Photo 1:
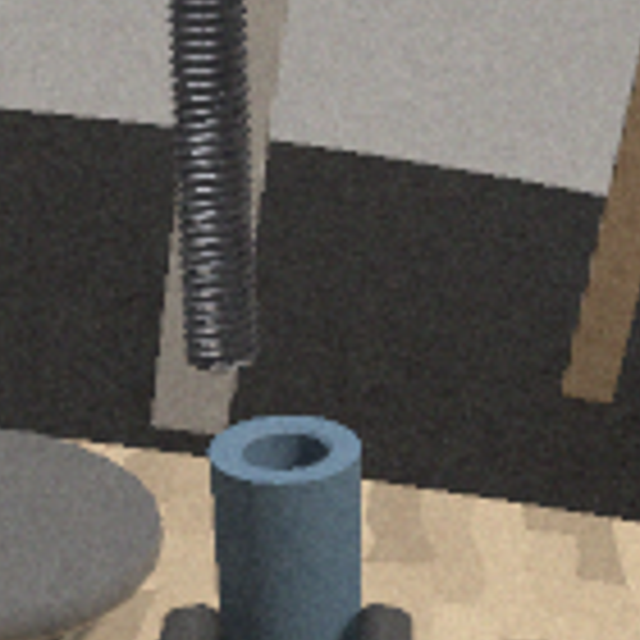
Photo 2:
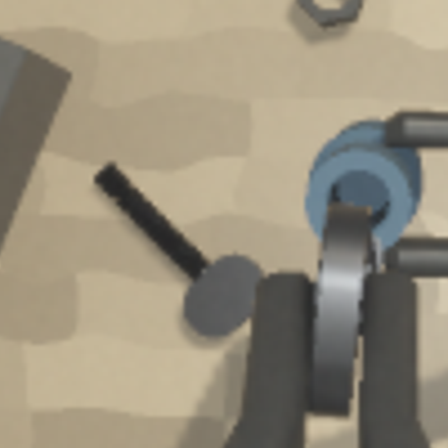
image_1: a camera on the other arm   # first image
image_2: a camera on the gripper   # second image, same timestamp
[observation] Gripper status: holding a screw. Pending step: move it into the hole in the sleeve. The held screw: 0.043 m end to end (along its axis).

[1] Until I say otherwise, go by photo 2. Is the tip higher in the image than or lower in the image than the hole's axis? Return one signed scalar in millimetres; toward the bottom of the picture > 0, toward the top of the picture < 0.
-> 5

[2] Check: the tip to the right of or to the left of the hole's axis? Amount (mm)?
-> 0 mm

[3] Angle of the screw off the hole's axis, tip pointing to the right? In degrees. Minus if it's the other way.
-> 0
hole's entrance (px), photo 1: (284, 447)
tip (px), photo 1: (222, 358)
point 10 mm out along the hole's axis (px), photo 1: (281, 335)
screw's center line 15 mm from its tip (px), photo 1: (213, 177)
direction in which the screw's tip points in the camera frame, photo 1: [0.00, 0.81, 0.58]
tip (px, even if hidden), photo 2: (357, 253)
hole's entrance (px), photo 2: (358, 203)
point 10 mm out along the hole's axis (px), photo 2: (354, 212)
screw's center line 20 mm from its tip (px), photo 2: (348, 281)
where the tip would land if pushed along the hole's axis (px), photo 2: (360, 243)
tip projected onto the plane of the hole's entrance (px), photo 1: (227, 450)

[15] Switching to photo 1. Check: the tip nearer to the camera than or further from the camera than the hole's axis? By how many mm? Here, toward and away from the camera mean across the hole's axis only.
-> 0 mm
